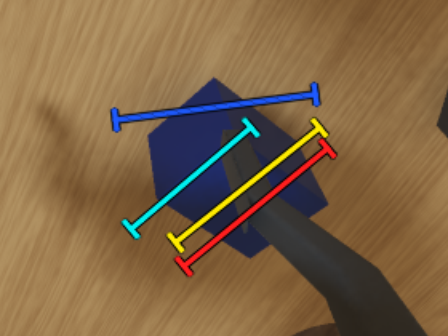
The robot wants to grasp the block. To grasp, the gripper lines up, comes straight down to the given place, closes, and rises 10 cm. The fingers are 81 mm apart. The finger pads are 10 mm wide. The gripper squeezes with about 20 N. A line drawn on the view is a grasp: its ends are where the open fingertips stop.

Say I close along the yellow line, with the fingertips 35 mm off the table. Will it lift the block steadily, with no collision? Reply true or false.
true
